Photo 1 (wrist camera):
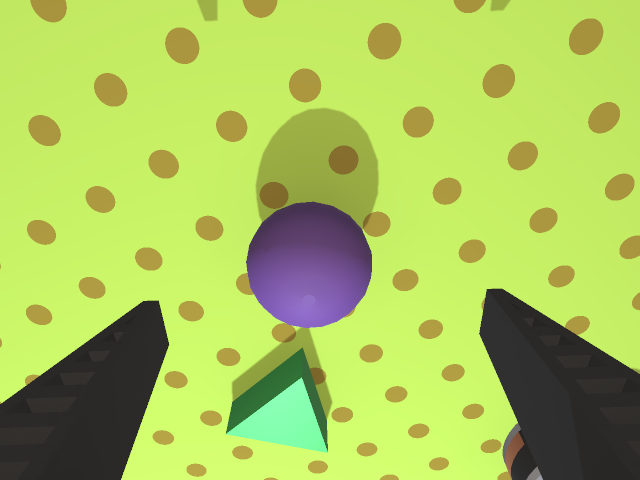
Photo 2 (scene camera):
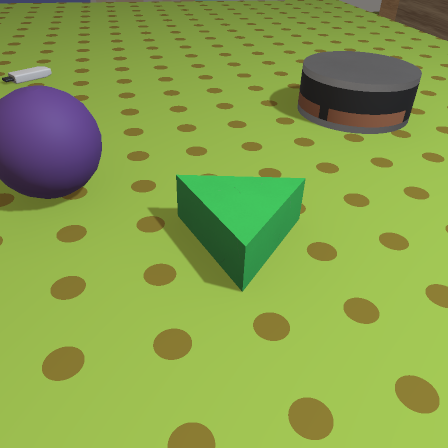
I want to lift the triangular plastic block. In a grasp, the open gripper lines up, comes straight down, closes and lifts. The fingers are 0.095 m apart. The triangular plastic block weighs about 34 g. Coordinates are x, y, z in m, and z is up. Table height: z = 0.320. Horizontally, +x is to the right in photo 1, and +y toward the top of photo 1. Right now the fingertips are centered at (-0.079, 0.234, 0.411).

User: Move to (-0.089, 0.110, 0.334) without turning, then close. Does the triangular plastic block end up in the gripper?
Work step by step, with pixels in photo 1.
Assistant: Open fingertips: (221, 411) and (385, 406)
Their height above the table: 0.014 m
Way in: clear.
The fingers overlap it by 0.009 m from their tips.
Width at the pads: 0.054 m
Once gripped, the pads press on it about 10° from head-on.
Weight: about 34 g
Center of mass: (286, 406), 0.006 m horizontally from the middle of where it's gripped
The pads can hold that.
Answer: Yes

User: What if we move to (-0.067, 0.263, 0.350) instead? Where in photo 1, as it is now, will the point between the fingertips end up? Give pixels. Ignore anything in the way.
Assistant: (351, 160)

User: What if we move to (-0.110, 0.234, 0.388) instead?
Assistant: (230, 277)
